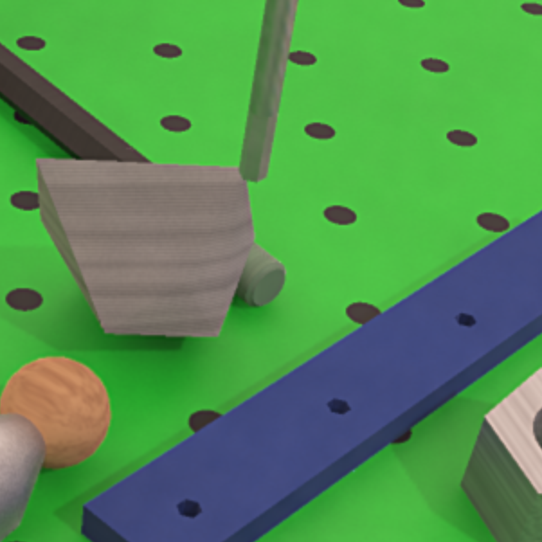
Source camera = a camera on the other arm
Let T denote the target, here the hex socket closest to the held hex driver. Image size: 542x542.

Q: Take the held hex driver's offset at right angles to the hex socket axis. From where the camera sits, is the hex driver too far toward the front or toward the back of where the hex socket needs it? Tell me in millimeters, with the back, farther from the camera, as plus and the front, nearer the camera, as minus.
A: +3.5 mm
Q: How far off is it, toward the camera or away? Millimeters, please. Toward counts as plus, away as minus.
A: -3.5 mm
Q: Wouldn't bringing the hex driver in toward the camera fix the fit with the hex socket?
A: Yes
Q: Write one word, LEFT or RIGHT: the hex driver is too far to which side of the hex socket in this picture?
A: RIGHT
